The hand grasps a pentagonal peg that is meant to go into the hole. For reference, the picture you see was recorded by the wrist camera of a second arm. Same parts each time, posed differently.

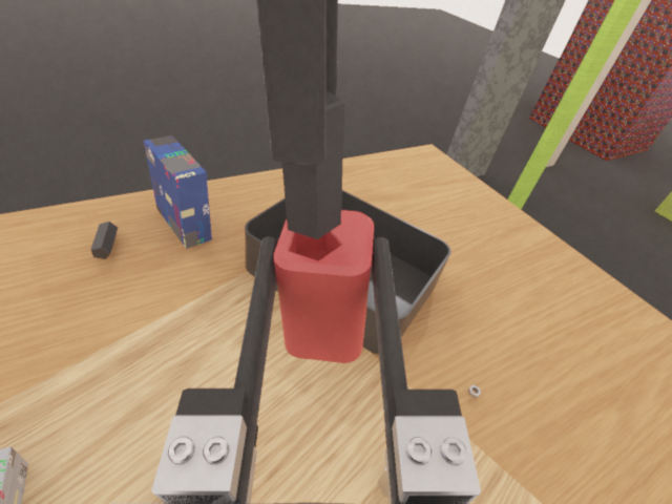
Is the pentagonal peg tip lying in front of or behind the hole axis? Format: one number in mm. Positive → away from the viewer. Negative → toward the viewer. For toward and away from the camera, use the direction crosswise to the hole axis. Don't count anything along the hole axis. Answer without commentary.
0.0
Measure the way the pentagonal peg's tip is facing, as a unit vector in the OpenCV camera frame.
[-0.02, 0.75, 0.66]
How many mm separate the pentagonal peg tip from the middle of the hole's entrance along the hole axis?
8.2 mm

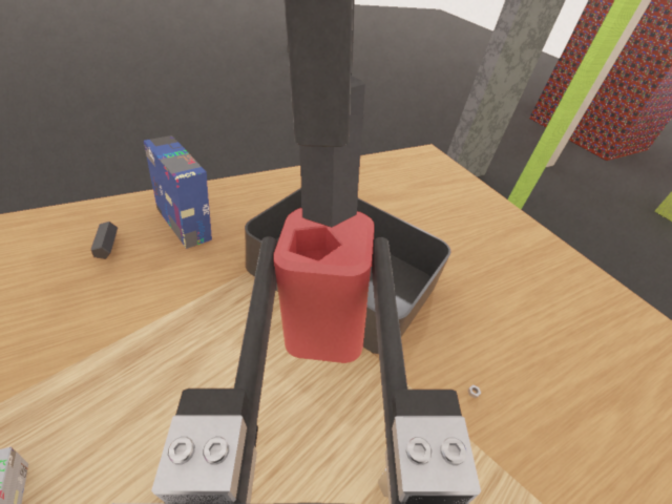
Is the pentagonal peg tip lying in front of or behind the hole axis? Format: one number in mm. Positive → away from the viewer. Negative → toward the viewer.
0.1
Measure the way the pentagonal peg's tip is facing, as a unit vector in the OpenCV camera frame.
[-0.02, 0.80, 0.60]
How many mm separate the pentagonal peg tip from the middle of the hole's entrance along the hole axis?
12.5 mm

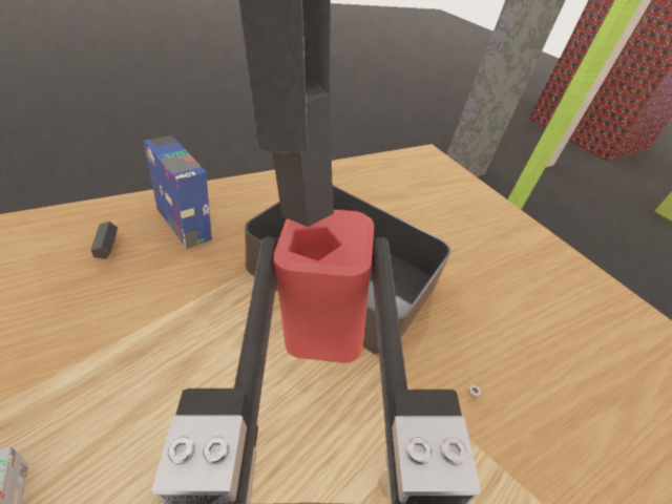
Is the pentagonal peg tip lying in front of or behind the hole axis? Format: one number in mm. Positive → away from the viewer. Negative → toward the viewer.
7.3
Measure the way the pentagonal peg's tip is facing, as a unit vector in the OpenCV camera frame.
[0.03, 0.74, 0.67]
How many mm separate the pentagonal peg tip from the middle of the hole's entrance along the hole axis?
8.1 mm

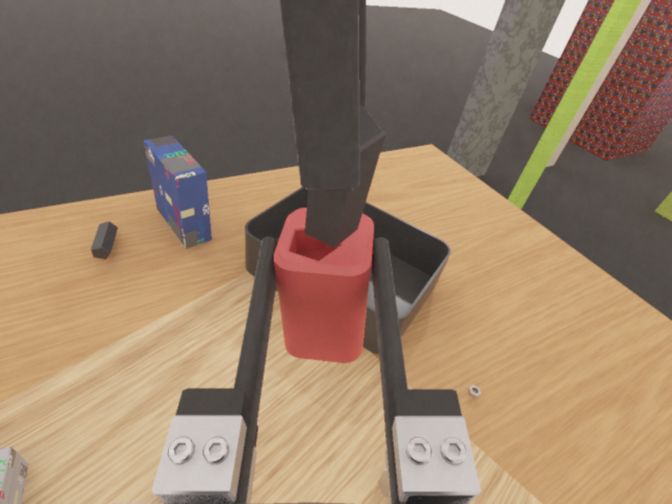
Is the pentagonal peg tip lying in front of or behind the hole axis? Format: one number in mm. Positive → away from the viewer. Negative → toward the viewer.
-2.2
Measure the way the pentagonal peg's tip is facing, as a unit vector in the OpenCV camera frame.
[-0.12, 0.52, 0.84]
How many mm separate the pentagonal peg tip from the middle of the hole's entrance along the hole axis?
9.1 mm

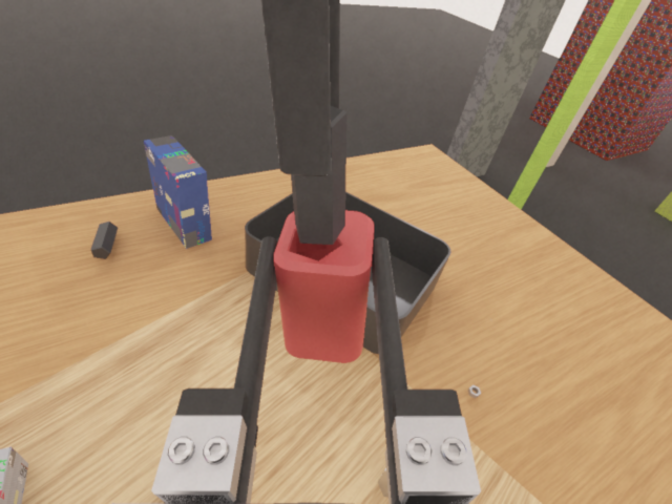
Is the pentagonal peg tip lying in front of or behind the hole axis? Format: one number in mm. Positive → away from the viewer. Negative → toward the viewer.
2.0
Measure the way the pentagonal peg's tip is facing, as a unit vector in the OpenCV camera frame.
[0.00, 0.75, 0.66]
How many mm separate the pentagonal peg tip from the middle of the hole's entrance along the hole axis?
3.1 mm

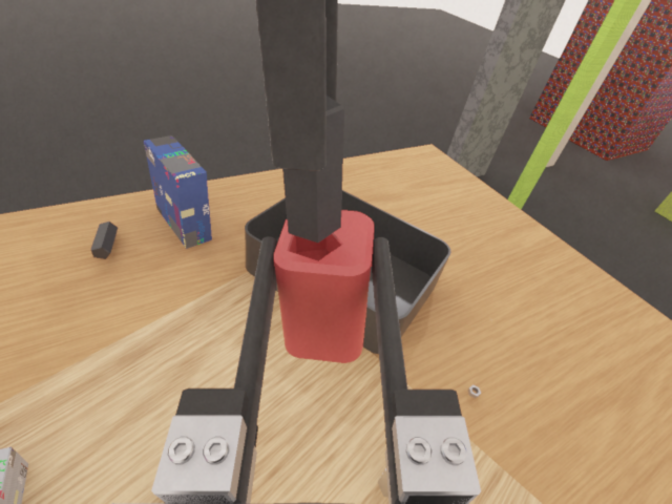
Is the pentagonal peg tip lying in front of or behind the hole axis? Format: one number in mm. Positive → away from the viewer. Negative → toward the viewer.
0.0
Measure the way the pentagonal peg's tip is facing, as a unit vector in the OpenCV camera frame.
[-0.01, 0.75, 0.67]
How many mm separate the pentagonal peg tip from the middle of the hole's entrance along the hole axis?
6.8 mm
